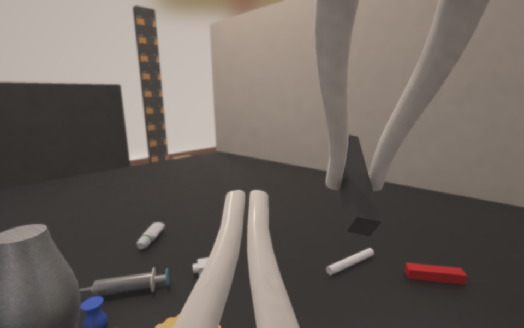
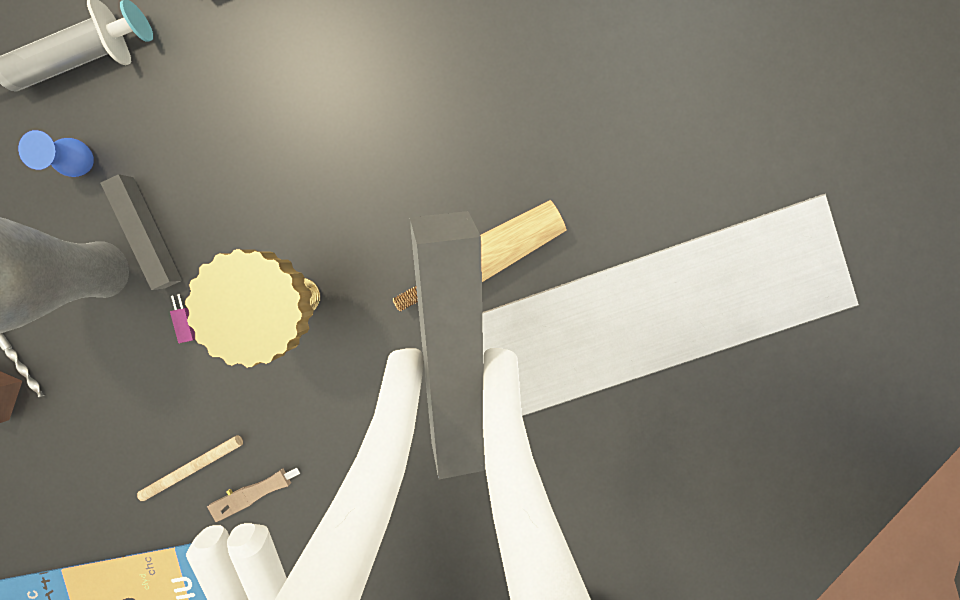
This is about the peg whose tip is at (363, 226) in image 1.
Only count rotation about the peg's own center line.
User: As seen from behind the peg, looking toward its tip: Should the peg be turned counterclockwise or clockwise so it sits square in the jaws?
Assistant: Clockwise
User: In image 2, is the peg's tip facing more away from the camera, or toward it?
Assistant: Away
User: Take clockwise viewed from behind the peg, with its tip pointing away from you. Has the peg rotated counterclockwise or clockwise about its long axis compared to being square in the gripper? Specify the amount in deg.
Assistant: 13 deg counterclockwise
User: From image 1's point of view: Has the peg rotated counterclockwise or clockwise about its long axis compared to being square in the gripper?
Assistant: Clockwise
